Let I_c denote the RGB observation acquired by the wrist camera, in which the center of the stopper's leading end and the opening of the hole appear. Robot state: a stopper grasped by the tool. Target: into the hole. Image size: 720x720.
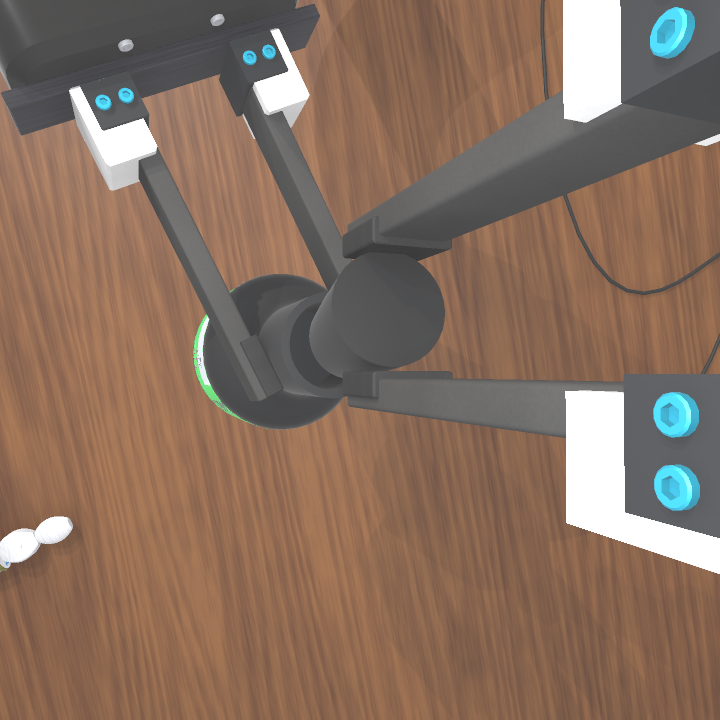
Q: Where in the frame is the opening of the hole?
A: (333, 344)
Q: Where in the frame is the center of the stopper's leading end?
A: (349, 338)
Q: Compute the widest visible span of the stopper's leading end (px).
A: 83
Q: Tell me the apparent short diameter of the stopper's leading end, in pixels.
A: 77
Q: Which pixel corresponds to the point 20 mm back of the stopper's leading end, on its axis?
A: (366, 325)
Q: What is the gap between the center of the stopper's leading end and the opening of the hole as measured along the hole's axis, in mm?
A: 9.5
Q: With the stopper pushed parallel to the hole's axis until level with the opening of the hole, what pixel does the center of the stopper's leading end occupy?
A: (340, 339)
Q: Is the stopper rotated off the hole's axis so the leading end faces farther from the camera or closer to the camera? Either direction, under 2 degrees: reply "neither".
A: farther
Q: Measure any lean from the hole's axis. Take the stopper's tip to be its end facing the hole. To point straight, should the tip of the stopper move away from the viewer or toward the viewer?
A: toward
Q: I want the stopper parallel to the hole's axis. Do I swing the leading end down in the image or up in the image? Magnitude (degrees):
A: 9 degrees up
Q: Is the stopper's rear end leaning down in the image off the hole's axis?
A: no
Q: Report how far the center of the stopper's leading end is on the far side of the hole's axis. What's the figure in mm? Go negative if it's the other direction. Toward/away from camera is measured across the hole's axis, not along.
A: 2.8
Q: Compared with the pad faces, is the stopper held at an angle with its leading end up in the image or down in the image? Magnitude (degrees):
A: 8 degrees down
